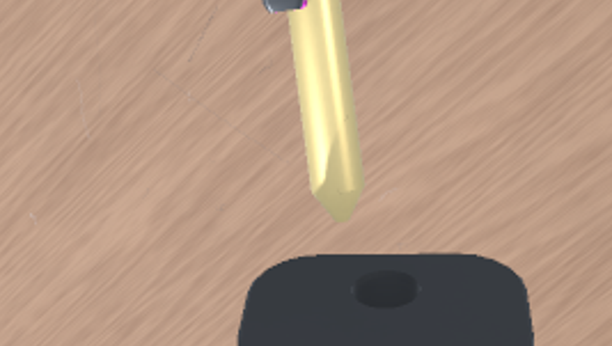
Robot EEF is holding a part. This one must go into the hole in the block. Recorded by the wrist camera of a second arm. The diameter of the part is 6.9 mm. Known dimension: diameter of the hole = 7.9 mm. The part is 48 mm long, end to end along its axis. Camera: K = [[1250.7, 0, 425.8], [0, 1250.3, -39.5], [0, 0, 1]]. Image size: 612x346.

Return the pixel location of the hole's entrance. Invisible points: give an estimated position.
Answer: [386, 288]

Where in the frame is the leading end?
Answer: [342, 220]

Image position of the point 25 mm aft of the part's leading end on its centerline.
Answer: [316, 25]

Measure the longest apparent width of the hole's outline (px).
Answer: 68 px

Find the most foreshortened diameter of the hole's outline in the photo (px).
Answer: 38 px

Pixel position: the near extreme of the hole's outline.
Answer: [387, 308]

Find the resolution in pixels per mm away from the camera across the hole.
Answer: 4.8

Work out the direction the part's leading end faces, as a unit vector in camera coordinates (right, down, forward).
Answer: [0.13, 0.99, -0.01]

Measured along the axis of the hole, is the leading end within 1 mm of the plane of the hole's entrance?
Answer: yes

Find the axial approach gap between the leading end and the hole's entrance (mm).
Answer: 0 mm

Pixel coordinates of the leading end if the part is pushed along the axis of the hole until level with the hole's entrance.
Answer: [342, 223]

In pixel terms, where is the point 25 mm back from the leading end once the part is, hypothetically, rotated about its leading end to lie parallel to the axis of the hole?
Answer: [337, 37]

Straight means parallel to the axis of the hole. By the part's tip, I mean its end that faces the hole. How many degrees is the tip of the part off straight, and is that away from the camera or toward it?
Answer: 19°, toward the camera

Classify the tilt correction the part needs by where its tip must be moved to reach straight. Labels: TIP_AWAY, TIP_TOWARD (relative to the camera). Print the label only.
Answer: TIP_AWAY

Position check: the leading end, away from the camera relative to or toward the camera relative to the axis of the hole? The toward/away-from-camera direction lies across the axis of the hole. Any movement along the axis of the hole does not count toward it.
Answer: away

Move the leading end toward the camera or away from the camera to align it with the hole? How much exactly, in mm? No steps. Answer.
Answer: toward, 15 mm

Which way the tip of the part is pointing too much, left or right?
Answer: It points too much to the right.

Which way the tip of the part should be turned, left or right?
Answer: It should be turned to the left.

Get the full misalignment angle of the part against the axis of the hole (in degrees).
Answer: 20°
